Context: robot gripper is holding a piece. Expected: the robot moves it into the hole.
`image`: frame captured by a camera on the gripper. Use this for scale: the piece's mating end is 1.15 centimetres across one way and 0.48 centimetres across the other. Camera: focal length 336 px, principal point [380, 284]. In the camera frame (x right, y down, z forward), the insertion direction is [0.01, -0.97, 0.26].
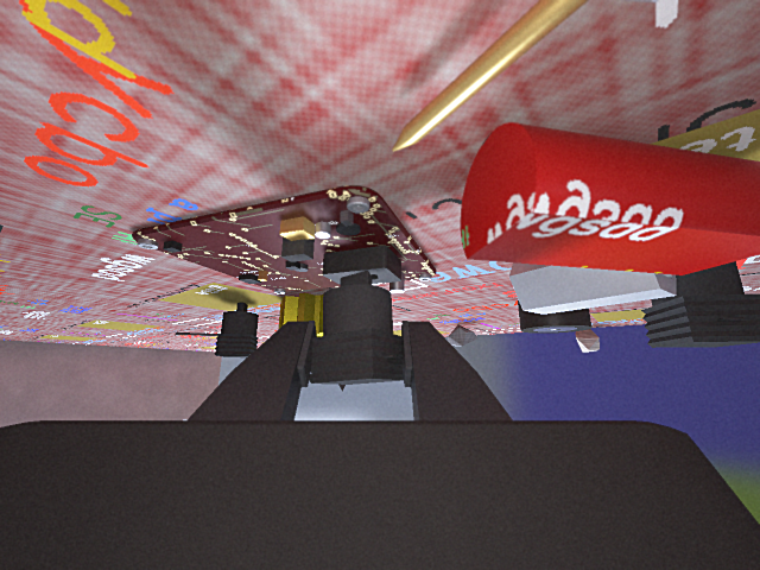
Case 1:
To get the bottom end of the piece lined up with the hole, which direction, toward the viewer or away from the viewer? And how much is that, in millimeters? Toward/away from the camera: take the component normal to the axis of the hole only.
Away, 9.2 mm
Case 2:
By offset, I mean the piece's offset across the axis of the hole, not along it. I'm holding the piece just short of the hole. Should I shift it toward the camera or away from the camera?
I should shift it away from the camera.
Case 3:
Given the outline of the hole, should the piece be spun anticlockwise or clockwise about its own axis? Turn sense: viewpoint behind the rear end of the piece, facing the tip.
Clockwise
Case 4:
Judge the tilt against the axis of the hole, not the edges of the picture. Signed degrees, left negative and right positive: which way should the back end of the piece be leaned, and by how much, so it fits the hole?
-2°
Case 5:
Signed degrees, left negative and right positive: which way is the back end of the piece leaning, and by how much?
+2°
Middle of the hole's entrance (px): [362, 278]
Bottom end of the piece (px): [357, 276]
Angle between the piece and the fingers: 35 deg
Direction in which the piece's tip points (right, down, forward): [-0.04, -0.94, 0.33]
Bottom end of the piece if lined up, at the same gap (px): [362, 283]
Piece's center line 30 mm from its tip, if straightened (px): [354, 366]
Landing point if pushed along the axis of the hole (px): [357, 270]
